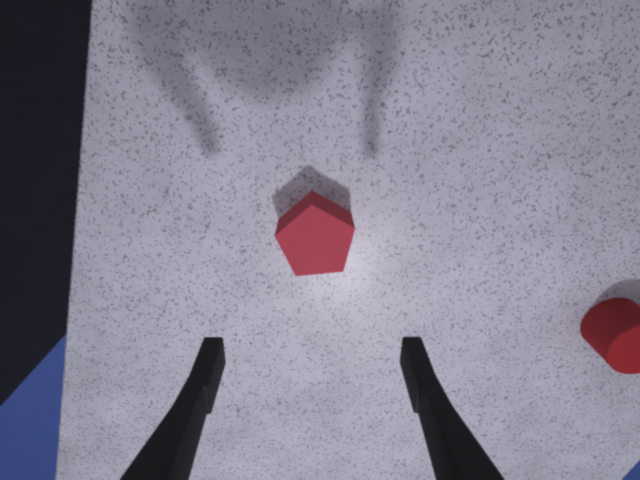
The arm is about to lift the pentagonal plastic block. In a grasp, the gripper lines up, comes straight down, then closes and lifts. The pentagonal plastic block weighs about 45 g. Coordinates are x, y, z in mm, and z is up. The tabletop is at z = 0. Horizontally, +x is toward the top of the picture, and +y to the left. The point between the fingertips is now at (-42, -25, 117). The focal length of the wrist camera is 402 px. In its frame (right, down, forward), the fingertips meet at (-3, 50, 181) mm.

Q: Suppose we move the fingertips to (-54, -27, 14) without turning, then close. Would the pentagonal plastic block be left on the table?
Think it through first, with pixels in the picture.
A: Open fingertips: (259, 267) and (372, 267)
Their height above the table: 14 mm
Way in: clear.
The fingers overlap it by 16 mm from their tips.
Width at the pads: 33 mm
Once gripped, the pads press on it about 20° from head-on.
Weight: about 45 g
Center of mass: (316, 235), 21 mm horizontally from the middle of where it's gripped
The pads can hold that.
Answer: No
